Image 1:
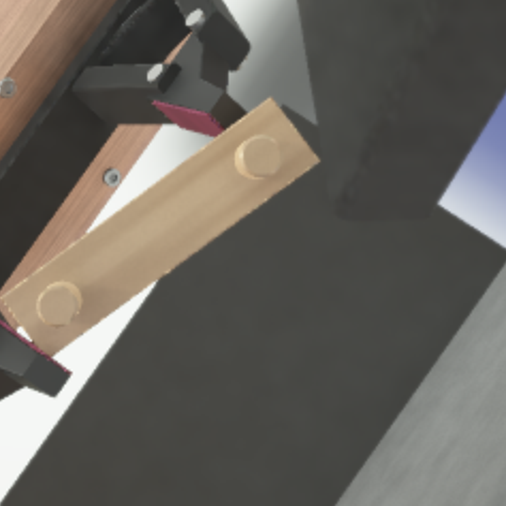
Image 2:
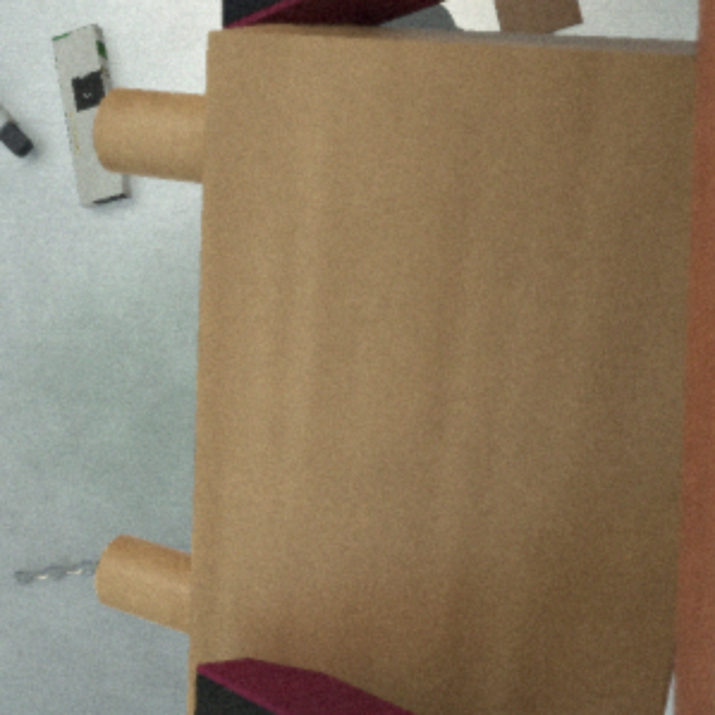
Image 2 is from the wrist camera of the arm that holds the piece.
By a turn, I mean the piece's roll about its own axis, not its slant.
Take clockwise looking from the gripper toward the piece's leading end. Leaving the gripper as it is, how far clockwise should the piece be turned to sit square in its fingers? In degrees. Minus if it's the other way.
18.2
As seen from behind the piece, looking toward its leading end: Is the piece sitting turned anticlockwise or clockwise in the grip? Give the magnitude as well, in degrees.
18.2° anticlockwise
